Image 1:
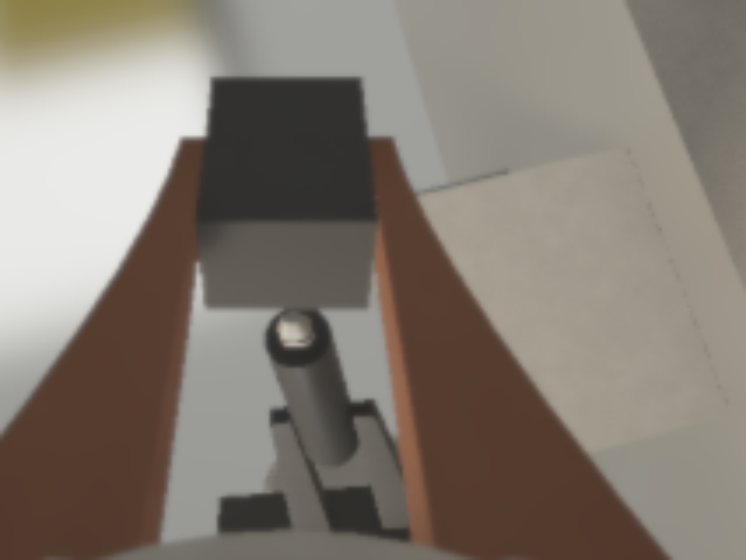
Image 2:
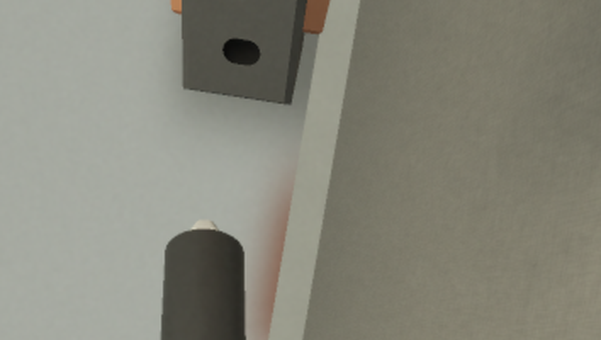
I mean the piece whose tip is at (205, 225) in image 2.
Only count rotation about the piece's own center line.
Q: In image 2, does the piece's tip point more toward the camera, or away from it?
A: Away
